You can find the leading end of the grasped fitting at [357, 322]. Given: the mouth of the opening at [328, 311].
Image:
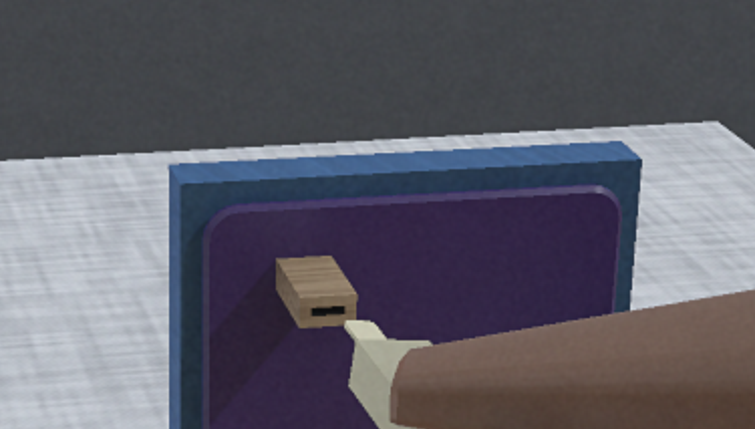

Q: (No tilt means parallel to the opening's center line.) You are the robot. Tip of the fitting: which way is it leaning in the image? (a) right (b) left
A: b
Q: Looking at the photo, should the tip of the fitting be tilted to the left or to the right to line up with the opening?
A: To the right.
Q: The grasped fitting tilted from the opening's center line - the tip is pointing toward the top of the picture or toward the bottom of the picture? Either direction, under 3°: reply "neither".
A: neither
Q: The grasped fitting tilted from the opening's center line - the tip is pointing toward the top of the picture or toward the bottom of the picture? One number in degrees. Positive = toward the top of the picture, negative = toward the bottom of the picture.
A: 1
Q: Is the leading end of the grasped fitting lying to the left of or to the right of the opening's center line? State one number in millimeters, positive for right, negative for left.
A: 2.6
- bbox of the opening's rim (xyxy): [311, 305, 345, 316]
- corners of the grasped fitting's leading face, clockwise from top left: [346, 320], [368, 320], [367, 324], [345, 323]
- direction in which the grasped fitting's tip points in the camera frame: [-0.28, -0.41, 0.87]
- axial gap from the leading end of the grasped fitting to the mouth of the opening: 4.1 mm
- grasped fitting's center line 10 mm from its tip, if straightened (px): [377, 353]
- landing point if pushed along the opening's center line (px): [349, 310]
